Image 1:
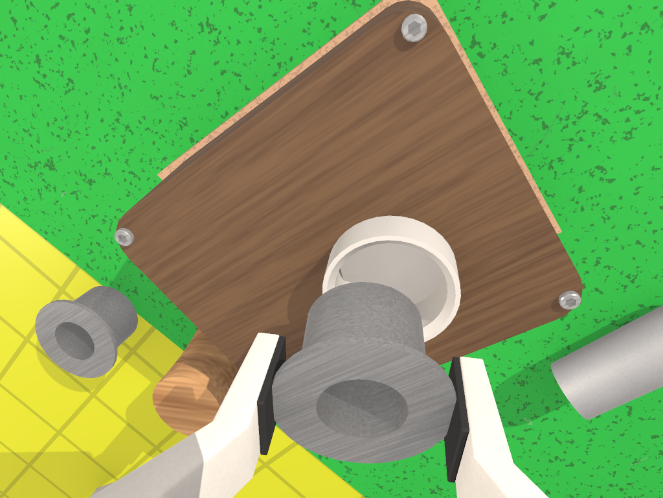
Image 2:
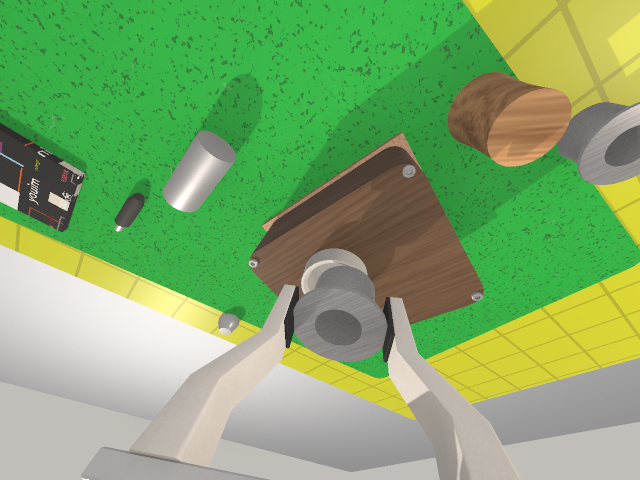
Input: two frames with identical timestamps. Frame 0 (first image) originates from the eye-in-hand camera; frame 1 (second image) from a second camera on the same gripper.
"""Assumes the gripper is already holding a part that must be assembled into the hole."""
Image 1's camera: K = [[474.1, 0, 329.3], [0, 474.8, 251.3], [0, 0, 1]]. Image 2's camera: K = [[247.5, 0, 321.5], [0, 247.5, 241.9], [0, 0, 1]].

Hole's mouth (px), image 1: (390, 295)
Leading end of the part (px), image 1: (363, 327)
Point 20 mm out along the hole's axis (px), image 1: (387, 344)
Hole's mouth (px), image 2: (333, 287)
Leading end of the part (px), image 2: (344, 290)
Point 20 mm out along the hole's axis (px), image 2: (330, 313)
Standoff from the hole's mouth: 8.0 mm
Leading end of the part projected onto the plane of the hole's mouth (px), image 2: (345, 281)
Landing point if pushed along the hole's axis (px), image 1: (366, 309)

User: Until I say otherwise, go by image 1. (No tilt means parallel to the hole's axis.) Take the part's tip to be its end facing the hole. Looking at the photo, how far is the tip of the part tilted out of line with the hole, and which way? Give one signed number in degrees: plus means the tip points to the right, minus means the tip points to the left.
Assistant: -3°

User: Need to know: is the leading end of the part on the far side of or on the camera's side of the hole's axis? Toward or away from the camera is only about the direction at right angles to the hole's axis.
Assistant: Far side

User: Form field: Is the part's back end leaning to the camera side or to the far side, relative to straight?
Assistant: The back end leans 4° to the far side.

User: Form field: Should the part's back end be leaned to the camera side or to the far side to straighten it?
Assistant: The back end should be leaned 4° to the camera side.
